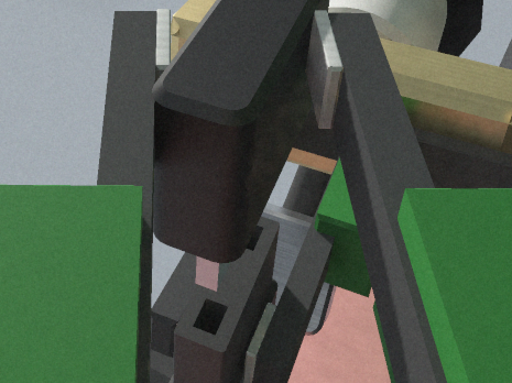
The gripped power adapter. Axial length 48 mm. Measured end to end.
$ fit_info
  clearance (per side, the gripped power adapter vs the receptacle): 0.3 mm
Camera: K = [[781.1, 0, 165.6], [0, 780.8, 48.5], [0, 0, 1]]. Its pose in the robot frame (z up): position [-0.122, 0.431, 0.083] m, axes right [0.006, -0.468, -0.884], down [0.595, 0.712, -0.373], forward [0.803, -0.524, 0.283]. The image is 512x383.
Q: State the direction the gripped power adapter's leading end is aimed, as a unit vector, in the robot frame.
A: [0.96, 0.26, -0.12]
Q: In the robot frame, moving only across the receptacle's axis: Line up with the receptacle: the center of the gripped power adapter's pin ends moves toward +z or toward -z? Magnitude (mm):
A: +z, 1.3 mm
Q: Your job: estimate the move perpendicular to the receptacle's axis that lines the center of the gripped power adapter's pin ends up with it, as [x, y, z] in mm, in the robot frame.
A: [1.2, -3.5, 1.3]
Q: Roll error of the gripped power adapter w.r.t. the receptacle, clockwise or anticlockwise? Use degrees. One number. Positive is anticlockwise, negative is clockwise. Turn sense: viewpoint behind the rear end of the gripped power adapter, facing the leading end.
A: 0
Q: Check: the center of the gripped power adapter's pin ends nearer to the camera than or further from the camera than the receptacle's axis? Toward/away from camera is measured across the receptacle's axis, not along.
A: Nearer
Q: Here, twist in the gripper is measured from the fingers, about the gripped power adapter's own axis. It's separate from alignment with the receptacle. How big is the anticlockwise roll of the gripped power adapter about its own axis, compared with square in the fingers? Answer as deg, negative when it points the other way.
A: -24
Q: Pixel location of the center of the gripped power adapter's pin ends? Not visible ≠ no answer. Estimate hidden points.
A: (234, 231)
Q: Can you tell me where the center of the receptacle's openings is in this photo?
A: (230, 273)
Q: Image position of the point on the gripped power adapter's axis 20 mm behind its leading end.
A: (241, 153)
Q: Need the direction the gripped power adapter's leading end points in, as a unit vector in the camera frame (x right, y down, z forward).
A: [-0.01, 0.80, 0.59]
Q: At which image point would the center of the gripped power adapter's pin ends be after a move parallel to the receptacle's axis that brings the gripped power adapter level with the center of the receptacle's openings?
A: (229, 290)
